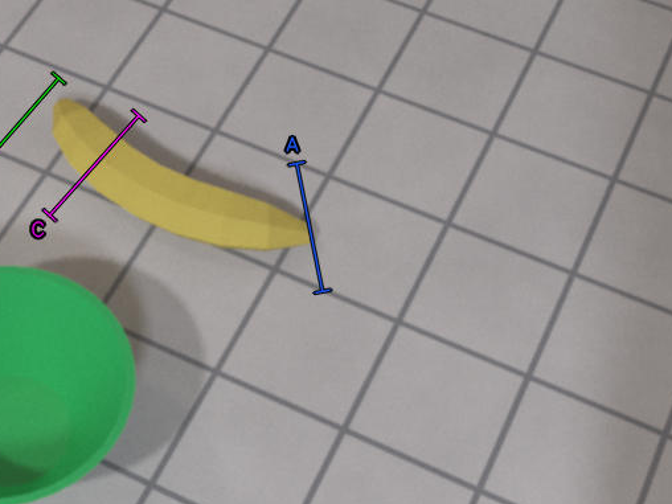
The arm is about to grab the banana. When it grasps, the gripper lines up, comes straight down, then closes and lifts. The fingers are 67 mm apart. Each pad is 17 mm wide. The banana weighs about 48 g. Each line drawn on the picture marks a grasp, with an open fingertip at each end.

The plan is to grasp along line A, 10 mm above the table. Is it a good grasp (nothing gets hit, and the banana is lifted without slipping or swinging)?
No.
